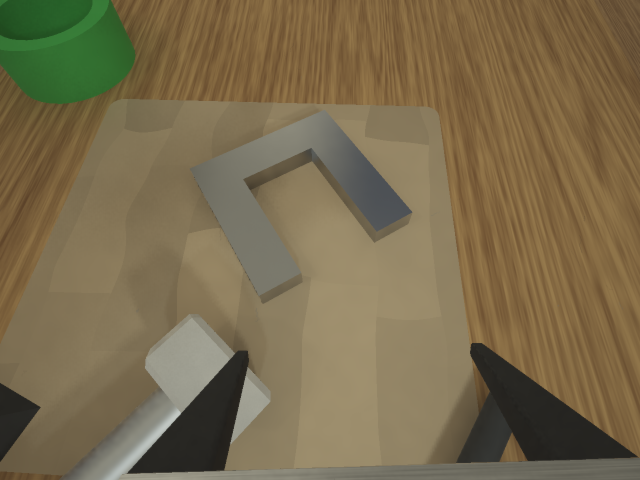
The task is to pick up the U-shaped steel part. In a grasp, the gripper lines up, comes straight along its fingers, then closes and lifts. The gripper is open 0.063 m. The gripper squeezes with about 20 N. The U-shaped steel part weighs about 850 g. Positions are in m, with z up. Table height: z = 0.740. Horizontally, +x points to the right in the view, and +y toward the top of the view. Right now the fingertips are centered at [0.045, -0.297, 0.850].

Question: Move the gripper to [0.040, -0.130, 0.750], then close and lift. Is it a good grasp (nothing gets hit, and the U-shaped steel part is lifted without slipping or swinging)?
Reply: No
